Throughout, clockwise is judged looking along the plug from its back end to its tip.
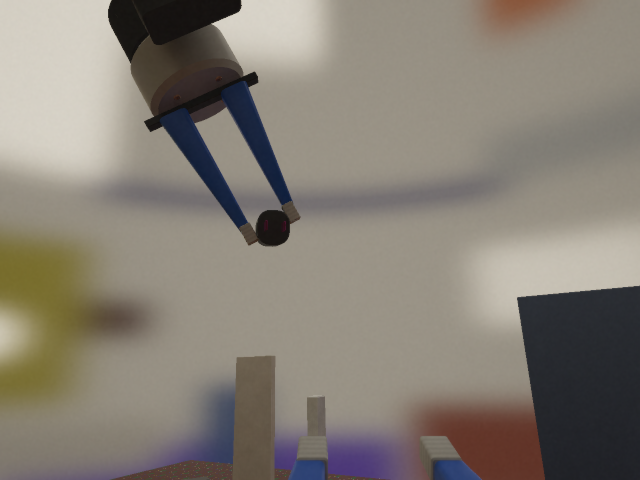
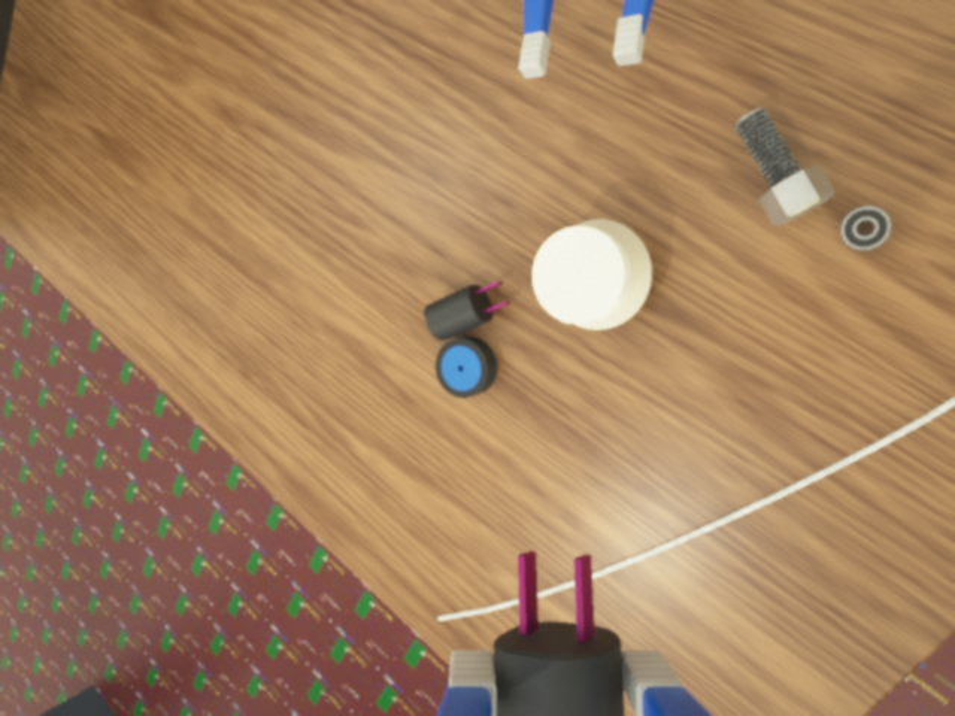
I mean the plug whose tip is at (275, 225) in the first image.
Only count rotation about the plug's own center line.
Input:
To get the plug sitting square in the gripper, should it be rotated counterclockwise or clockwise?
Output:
Clockwise
